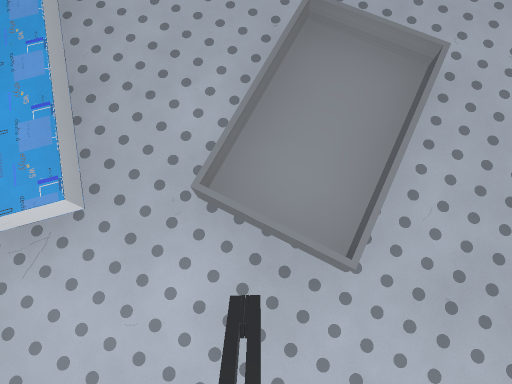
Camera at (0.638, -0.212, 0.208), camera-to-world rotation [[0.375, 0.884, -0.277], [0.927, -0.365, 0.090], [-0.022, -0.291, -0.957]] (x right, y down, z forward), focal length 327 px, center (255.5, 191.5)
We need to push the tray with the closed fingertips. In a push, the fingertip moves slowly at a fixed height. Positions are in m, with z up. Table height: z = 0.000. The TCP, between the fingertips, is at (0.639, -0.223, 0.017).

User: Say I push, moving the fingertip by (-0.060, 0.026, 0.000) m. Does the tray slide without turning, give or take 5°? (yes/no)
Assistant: no

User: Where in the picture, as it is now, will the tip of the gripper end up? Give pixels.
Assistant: (248, 189)

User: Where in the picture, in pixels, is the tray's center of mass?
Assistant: (323, 123)

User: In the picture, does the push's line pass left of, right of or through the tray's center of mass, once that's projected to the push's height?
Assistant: Left of it
